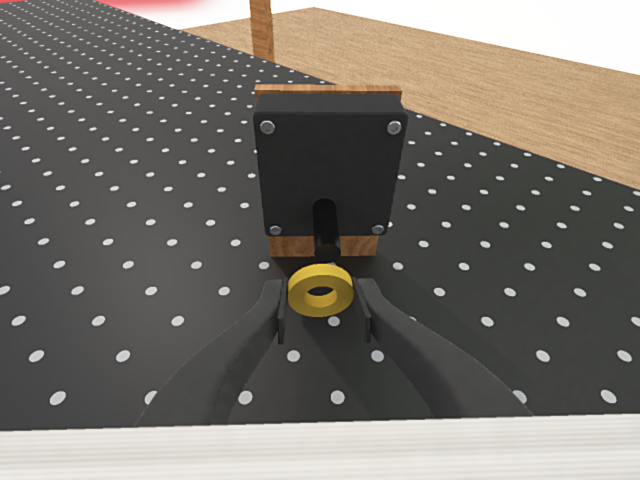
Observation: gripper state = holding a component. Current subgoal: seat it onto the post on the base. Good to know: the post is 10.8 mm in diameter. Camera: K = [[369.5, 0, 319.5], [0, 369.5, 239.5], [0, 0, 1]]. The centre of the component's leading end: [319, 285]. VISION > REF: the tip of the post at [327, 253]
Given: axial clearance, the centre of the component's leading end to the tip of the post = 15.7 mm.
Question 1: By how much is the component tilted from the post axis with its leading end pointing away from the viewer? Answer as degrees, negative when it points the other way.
-1.0
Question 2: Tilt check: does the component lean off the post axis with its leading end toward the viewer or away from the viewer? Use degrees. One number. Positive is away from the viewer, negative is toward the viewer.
-1.0
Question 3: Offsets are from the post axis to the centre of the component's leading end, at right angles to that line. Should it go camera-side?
Yes.
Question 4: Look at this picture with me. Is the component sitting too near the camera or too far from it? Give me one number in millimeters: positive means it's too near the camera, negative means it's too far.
-1.0 mm
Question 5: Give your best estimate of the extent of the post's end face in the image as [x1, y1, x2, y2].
[314, 243, 341, 263]
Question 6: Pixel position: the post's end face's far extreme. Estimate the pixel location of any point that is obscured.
[328, 263]
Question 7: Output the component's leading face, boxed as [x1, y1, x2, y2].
[287, 263, 351, 305]
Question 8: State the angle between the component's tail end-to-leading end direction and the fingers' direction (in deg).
28.6
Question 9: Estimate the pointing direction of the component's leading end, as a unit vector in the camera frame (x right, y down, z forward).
[-0.07, -0.67, 0.74]
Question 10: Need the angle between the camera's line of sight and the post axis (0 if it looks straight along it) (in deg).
43.8
